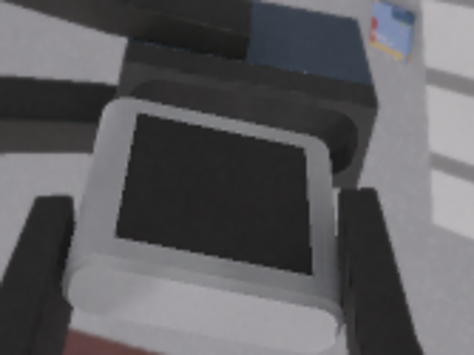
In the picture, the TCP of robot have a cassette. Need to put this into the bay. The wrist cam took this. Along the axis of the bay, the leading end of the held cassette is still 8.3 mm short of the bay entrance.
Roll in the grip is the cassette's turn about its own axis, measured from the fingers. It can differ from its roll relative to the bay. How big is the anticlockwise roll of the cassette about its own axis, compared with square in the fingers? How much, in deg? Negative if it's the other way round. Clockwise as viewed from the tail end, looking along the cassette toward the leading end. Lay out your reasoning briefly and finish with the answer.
Across its leading end, its midline runs from [108, 115] to [320, 160]
Square in the fingers, that would run from [107, 140] to [324, 136]
So it's rolled about 16° clockwise
Answer: -16
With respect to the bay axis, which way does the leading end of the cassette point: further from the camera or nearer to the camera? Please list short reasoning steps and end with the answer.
If it were straight, the cassette would be seen about 33° from end-on
It's seen about 40° from end-on
Its tail end leans 40 - 33 = 7° further from the camera, so its leading end points nearer to the camera
Answer: nearer
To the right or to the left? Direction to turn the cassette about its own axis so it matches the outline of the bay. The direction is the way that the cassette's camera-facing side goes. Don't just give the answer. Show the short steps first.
Across its leading end, its midline runs from [108, 115] to [320, 160]
Matched to the bay, that would run from [107, 120] to [321, 156]
So it's rolled about 3° to the right
Answer: left
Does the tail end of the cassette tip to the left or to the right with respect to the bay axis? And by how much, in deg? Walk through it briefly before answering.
Leading end at [215, 138]
30 mm back along its center line: [207, 258]
If it were straight, that would be at [209, 240]
The difference has a component of 1.7 px to the left
At about 5.96 px/mm, that's 1.7 / 5.96 = 0.3 mm
Its tail end leans asin(0.3 / 30) = 1° that way, so its leading end points to the right
Answer: left, 1°
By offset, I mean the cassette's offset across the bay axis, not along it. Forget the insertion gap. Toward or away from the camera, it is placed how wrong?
Too much toward the camera
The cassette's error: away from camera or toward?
Toward the camera.
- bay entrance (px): [241, 128]
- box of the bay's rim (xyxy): [124, 79, 358, 176]
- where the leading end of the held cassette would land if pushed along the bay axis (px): [216, 115]
